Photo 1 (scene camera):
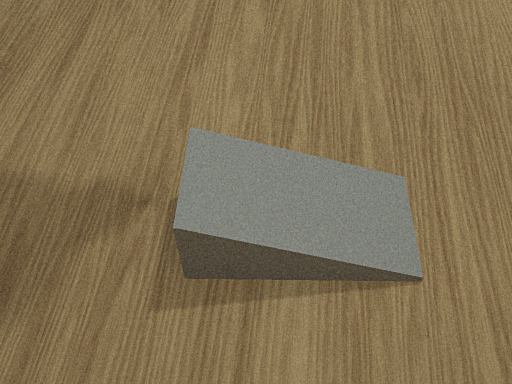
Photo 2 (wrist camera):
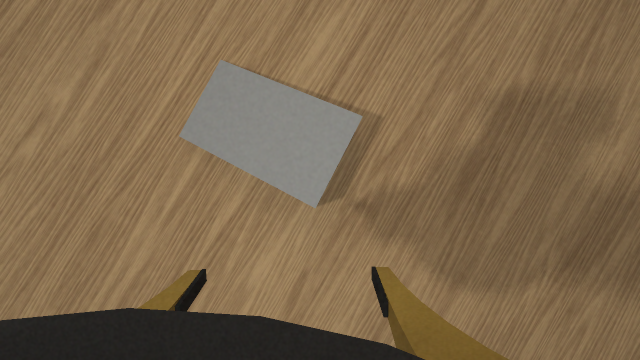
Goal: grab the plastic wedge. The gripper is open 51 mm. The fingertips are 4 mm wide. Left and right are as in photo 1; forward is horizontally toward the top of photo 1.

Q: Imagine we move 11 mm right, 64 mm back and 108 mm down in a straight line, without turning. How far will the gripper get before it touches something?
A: About 105 mm
